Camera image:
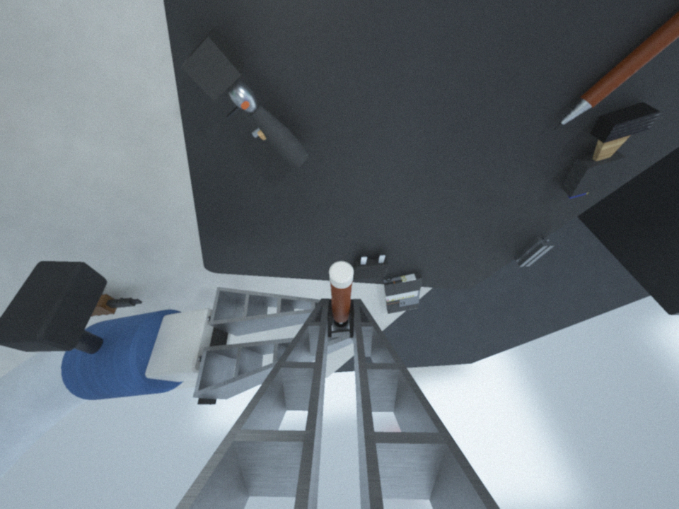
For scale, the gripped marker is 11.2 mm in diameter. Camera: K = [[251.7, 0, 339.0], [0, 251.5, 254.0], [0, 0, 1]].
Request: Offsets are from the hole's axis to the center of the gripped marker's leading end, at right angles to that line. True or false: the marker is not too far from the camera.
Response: True
